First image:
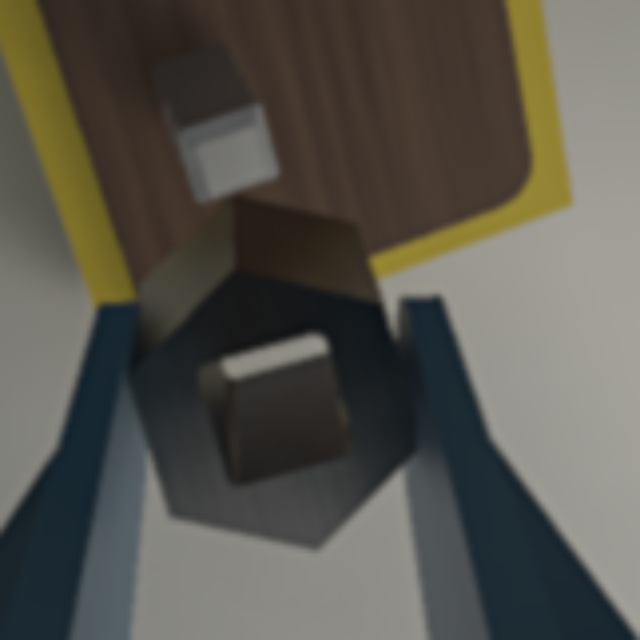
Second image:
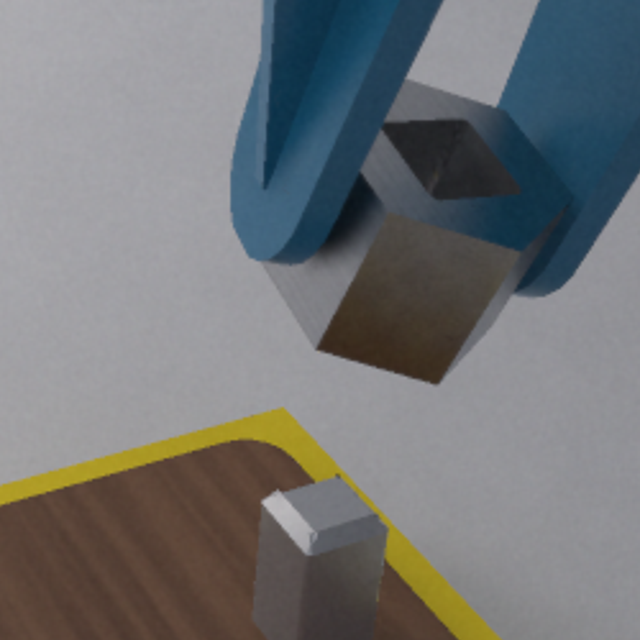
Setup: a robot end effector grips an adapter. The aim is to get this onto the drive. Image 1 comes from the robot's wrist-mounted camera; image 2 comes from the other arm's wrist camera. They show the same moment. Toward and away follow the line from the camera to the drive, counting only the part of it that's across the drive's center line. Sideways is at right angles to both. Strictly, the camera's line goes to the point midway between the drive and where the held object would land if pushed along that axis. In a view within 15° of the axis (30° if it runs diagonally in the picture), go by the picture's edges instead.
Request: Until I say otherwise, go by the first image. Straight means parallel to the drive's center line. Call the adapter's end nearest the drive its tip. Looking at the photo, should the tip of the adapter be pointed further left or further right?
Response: It should be pointed further left.

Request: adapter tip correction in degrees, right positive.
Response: -7.1

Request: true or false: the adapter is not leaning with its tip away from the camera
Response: false

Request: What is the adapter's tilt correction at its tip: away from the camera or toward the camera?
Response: The tip needs 17.6° toward the camera.

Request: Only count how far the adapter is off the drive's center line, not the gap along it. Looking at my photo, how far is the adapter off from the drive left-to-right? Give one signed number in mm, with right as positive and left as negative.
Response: -4 mm

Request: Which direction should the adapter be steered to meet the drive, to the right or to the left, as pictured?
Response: It should be steered to the right.
